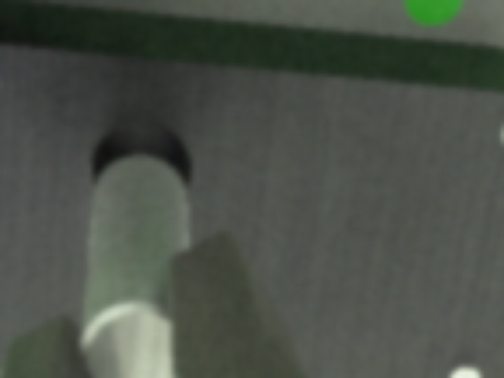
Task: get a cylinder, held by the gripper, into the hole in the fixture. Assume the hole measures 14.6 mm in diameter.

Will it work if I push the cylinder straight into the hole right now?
Yes. It's lined up and straight, so slide it straight in.
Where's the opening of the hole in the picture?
(140, 172)
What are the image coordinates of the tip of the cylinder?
(139, 197)
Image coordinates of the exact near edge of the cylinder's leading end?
(140, 159)
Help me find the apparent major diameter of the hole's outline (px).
98 px
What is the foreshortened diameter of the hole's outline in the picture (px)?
92 px
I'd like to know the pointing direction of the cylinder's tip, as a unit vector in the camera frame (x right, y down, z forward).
[0.00, -0.46, 0.89]
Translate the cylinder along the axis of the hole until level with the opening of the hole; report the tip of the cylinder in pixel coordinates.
(140, 173)
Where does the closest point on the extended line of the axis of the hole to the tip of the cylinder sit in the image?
(140, 196)
